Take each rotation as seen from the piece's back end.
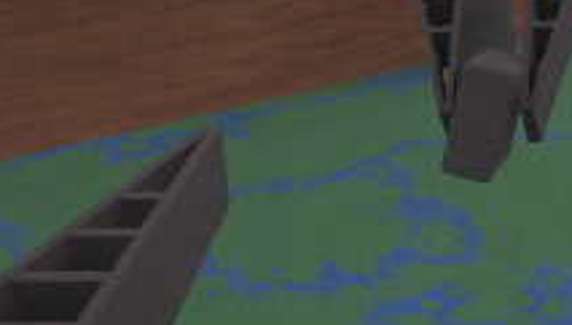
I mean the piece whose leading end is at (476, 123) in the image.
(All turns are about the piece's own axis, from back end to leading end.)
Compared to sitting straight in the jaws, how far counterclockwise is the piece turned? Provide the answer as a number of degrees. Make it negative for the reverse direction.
16
